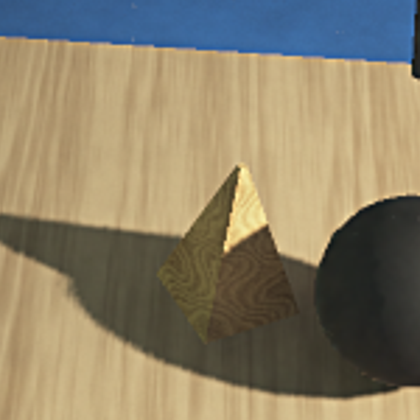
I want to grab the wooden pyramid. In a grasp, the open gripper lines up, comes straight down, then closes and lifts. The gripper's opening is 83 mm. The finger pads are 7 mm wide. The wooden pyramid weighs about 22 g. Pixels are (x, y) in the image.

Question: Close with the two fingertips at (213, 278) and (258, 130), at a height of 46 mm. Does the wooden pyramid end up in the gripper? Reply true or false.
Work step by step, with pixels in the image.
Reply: Way in: clear.
The fingers overlap it by 17 mm from their tips.
Width at the pads: 17 mm
Once gripped, the pads press on it about 25° from head-on.
Weight: about 22 g
Center of mass: (231, 260), 0 mm horizontally from the middle of where it's gripped
The pads can hold that.
Answer: true
